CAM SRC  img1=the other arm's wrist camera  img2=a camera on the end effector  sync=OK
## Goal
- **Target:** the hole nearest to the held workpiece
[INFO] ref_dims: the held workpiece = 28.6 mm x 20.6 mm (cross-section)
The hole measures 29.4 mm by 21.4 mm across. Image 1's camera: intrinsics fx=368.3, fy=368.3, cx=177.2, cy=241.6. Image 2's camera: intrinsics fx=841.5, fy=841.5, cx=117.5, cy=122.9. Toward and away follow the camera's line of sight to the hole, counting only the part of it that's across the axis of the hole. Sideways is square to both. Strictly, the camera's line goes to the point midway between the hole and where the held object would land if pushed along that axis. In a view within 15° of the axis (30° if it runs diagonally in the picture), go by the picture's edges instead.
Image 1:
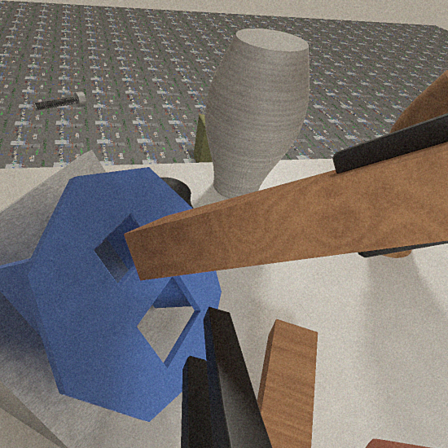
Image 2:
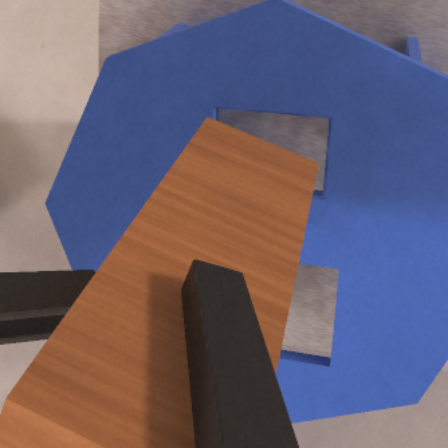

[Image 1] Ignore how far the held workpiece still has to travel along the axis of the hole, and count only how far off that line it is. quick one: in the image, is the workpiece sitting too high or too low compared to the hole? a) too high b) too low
b
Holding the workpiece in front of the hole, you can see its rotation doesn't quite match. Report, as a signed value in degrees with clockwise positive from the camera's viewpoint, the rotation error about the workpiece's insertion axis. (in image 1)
+18 degrees
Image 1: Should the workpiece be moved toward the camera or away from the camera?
away from the camera
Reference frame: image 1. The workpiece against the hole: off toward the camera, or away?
toward the camera
